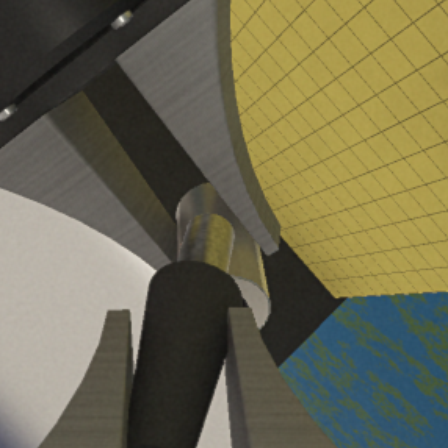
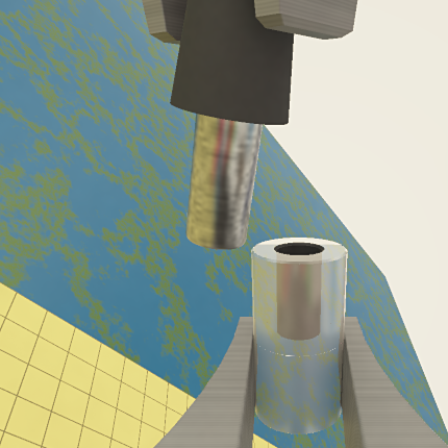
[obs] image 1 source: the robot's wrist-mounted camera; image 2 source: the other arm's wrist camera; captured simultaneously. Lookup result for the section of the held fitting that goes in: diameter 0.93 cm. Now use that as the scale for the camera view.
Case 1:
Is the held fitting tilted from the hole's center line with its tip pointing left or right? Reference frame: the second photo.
Left
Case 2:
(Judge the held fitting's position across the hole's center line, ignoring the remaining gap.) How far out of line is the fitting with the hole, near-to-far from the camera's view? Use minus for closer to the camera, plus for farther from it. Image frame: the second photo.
-24.0 mm
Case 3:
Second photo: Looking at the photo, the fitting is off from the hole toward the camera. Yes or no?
Yes
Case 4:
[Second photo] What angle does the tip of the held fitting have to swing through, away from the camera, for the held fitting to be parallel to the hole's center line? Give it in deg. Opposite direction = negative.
-7
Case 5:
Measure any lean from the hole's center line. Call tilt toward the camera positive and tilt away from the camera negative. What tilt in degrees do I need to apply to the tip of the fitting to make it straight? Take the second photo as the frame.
+7°
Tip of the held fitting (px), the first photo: (210, 232)
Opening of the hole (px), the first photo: (225, 311)
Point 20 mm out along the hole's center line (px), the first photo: (233, 378)
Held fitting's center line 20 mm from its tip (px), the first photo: (193, 302)
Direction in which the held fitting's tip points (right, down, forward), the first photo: [0.20, -0.61, 0.77]
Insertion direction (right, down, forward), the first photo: [0.00, -0.60, 0.80]
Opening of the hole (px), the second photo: (299, 248)
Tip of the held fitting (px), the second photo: (215, 238)
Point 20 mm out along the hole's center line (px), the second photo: (299, 150)
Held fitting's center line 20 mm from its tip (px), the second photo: (231, 103)
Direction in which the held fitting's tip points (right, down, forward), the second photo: [-0.17, 0.90, 0.41]
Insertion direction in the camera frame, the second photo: [0.00, 0.95, 0.32]
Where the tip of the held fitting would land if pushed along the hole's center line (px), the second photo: (218, 288)
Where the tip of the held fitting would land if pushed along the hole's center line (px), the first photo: (208, 208)
